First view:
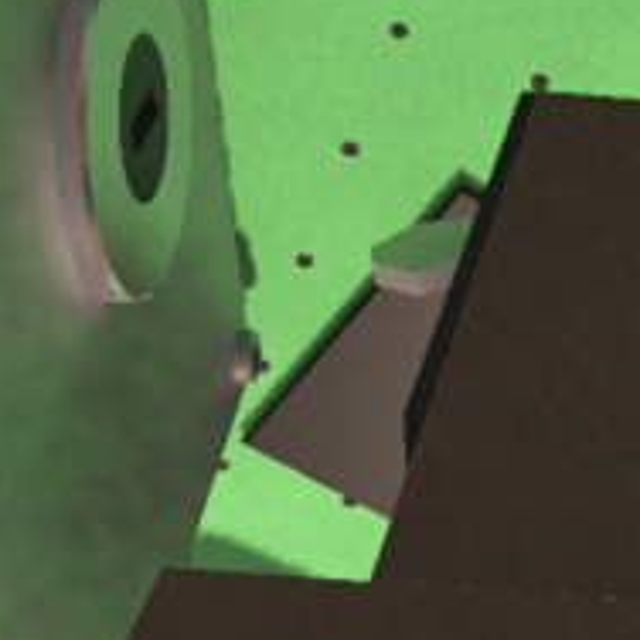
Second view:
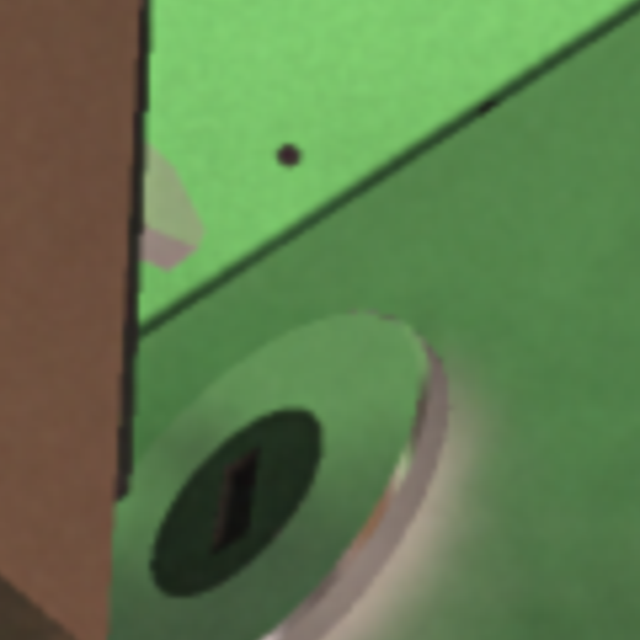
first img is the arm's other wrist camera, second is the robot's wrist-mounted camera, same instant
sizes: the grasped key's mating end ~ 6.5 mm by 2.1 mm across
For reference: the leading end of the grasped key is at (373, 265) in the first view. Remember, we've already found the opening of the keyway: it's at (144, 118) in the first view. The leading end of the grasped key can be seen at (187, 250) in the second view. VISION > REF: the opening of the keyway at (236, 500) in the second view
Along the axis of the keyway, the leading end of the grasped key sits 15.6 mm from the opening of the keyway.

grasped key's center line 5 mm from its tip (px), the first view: (442, 256)
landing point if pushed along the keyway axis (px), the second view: (387, 446)
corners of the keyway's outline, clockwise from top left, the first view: (154, 78), (159, 111), (134, 159), (129, 125)
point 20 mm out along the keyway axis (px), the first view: (428, 116)
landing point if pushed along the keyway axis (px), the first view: (154, 269)
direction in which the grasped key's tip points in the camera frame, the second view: [0.68, 0.73, 0.13]
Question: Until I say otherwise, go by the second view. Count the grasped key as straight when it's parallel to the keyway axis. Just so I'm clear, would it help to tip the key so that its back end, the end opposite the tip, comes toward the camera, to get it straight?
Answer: Yes
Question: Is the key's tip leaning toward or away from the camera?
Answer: It's leaning toward the camera.
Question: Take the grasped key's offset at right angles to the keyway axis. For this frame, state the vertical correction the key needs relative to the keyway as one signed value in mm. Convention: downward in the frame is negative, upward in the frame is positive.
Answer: -7.5 mm
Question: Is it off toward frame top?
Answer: Yes
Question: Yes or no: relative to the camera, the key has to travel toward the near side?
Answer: No
